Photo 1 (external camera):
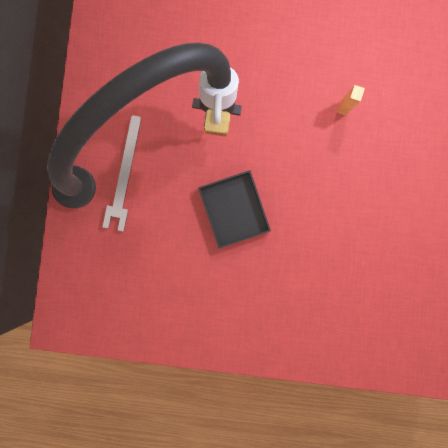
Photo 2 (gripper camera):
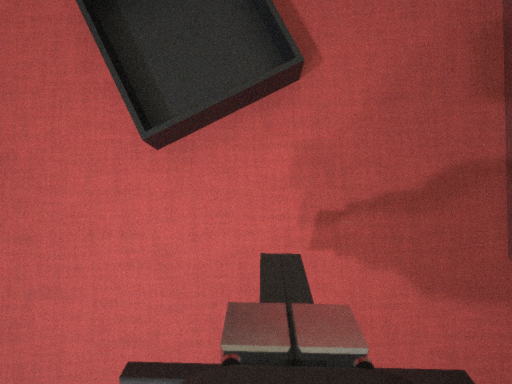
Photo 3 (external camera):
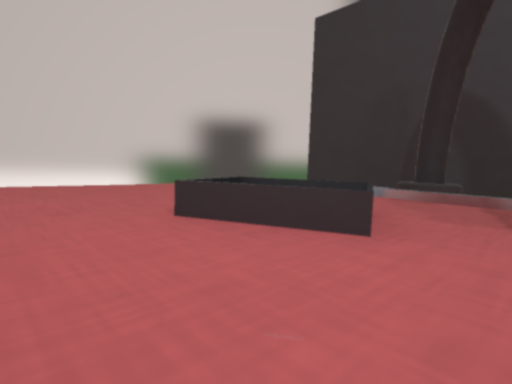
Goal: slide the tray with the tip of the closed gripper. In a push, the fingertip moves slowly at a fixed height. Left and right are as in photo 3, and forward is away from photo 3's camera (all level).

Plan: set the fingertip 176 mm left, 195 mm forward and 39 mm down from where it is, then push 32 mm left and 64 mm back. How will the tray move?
It slides, and turns counterclockwise by about 20° (seen from above).
